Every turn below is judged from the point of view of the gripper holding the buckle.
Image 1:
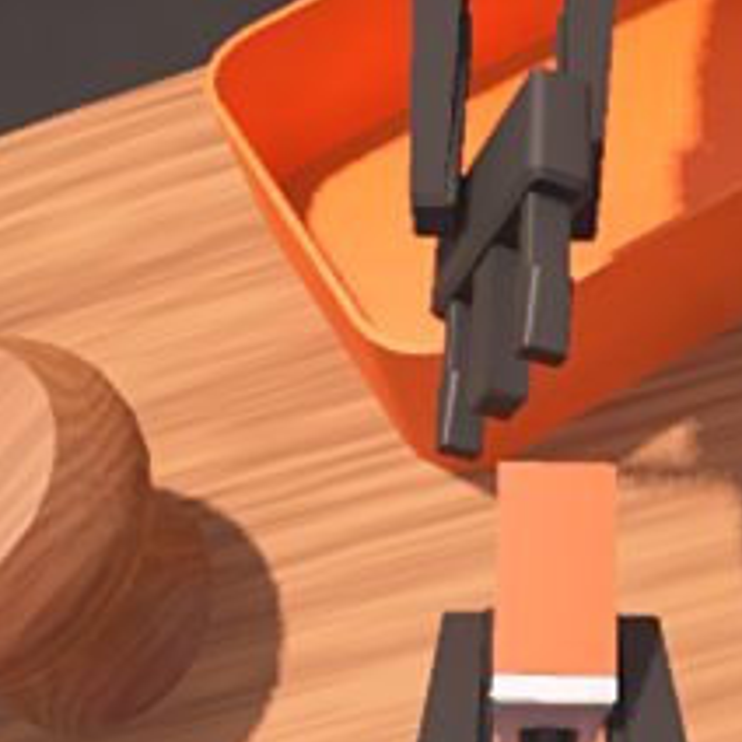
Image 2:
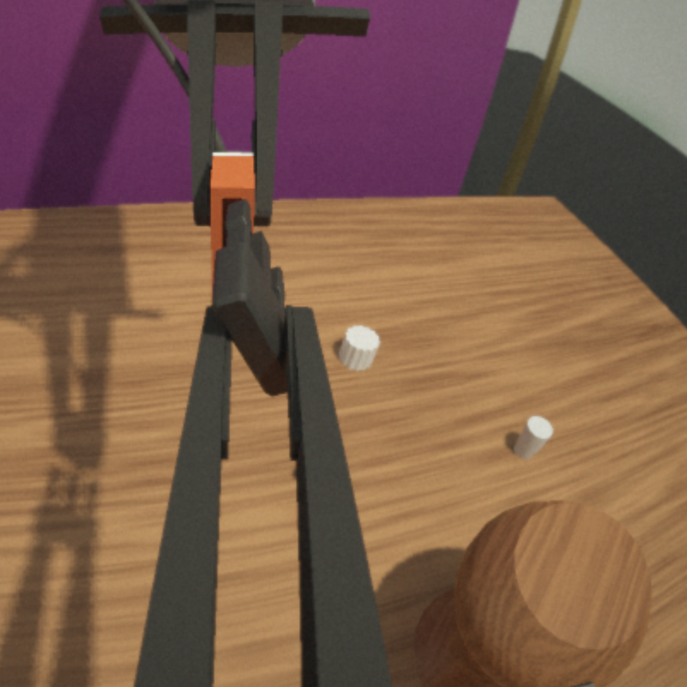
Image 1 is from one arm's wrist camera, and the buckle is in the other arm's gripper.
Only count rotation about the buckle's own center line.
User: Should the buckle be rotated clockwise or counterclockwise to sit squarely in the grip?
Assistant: clockwise
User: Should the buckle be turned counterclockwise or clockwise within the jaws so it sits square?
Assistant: clockwise
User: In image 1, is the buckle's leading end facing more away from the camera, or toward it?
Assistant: toward
